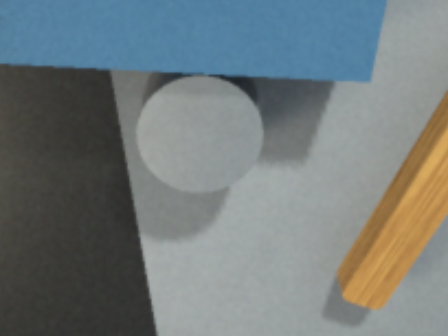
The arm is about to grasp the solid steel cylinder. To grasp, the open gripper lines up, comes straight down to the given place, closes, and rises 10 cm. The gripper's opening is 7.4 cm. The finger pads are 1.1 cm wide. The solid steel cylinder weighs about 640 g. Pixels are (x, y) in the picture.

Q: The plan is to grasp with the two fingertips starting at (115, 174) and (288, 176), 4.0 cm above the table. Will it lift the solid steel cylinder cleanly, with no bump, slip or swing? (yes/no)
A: no
